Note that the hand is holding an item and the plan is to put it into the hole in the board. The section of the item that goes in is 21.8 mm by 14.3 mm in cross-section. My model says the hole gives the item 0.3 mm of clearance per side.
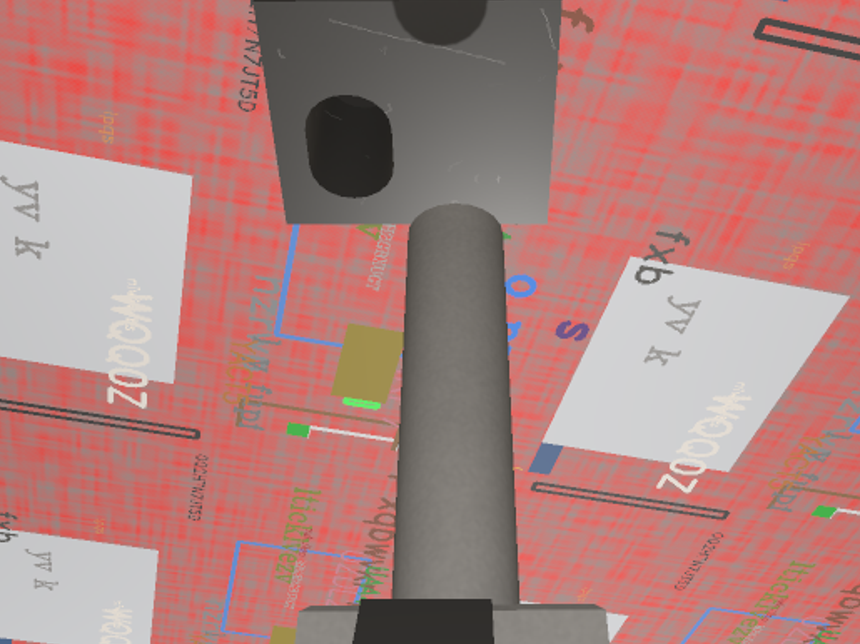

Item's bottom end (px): (456, 251)
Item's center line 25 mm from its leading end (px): (456, 389)
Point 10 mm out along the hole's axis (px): (344, 184)
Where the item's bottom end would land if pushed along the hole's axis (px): (457, 148)
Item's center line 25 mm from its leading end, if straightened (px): (455, 378)
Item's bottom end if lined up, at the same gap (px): (335, 250)

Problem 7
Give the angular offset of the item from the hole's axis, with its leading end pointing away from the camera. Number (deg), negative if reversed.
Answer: -5

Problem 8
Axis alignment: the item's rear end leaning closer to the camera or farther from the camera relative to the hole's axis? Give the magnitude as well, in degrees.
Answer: 5° farther

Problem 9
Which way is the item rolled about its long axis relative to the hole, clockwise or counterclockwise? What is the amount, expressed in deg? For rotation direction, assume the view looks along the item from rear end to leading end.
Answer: 2° counterclockwise

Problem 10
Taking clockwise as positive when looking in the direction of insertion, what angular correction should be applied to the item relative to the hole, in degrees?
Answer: 2°

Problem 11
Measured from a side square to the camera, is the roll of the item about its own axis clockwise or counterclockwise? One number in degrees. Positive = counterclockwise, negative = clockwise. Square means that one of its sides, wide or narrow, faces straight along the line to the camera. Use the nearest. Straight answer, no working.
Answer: 2

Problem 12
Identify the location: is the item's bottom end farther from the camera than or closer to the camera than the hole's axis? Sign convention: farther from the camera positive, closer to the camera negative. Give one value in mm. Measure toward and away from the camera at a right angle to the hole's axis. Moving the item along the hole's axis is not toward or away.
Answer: -1.8

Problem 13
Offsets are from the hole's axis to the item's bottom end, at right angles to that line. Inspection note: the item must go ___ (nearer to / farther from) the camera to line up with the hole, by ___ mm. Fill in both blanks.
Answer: Farther from, 1.8 mm
